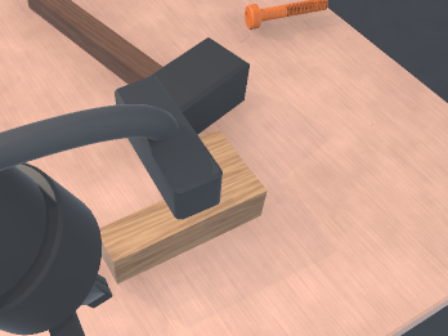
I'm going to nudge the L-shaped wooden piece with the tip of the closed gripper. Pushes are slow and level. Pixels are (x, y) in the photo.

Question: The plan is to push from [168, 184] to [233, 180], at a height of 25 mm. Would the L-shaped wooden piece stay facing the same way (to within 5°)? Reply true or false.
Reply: false
